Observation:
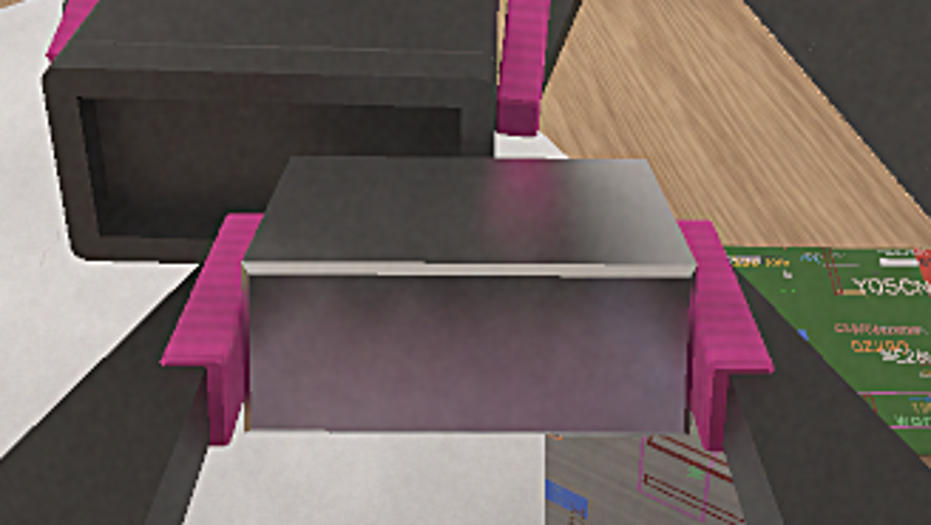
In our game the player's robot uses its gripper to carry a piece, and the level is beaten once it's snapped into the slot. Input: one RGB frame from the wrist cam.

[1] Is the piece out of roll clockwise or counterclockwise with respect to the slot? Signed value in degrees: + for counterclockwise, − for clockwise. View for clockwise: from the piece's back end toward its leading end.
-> 0
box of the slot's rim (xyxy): [76, 97, 461, 247]
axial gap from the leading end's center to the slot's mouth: 3.2 mm
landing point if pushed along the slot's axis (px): (469, 207)
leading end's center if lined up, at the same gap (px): (269, 189)
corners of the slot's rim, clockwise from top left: (76, 97), (461, 107), (460, 247), (99, 236)
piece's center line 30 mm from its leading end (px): (468, 337)
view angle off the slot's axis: 38°
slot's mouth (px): (274, 174)
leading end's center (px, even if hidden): (468, 223)
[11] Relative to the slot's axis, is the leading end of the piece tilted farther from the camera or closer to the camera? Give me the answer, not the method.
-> farther
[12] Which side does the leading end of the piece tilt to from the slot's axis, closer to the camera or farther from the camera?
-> farther
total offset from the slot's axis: 26.4 mm
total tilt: 16°
